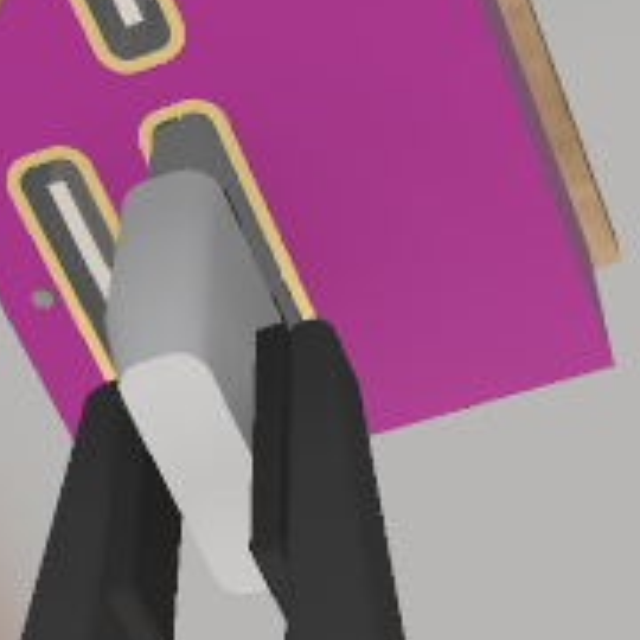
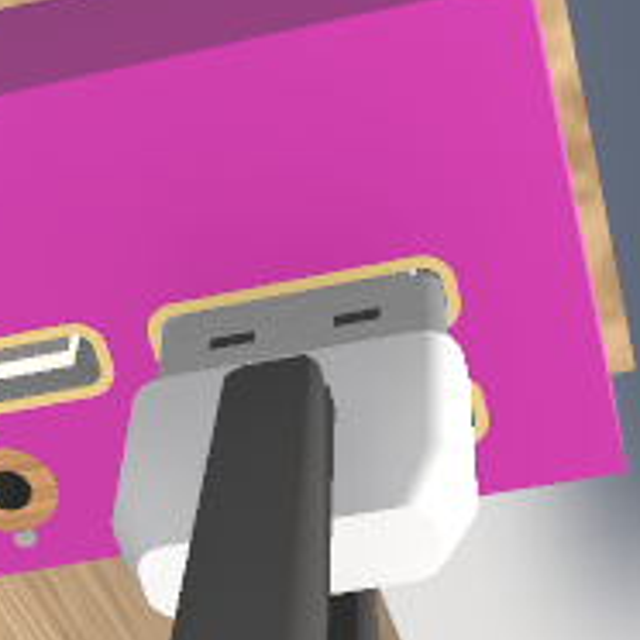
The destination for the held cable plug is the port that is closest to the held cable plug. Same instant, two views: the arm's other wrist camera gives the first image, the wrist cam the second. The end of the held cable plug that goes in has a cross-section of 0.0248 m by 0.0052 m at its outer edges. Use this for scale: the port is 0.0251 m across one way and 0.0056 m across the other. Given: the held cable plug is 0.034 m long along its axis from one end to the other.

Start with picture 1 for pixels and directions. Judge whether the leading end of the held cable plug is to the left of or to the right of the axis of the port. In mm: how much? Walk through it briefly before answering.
Leading end at (229, 237), port at (230, 235)
Gap along the axis ≈ 0.2 mm
Pushed straight in, it lands at (229, 236)
Its miss has a component of 0.7 px left
Scale that way ≈ 11.51 px/mm
Offset = 0.7 / 11.51 = 0.1 mm
So: left, 0.1 mm
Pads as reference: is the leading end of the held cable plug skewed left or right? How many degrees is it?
right, 1°
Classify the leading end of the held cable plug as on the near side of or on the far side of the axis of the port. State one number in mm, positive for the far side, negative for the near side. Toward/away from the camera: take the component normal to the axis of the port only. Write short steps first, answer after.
Picture 1: leading end at (229, 237), port at (230, 235)
Picture 2: leading end at (303, 320), port at (302, 318)
Let g be the gap along the axis, d the offset away from picture 1's camera, and s the offset to the right in picture 1
s ≈ -0.1 mm
In picture 1 it looks 0.2 mm out along the axis: 0.52 g + 0.85 d = 0.2
In picture 2 it looks 0.1 mm across the axis (right is positive): 0.99 d + 0.14 s = 0.1
Solving: g = 0.2 mm, d = 0.1 mm
So: 0.1
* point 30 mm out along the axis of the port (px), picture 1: (219, 443)
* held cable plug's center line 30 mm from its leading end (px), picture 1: (214, 445)
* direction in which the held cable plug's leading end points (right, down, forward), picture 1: [0.11, -0.53, 0.84]
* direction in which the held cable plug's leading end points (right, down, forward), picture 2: [0.10, -0.54, 0.84]
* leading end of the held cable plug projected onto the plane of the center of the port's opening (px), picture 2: (303, 319)
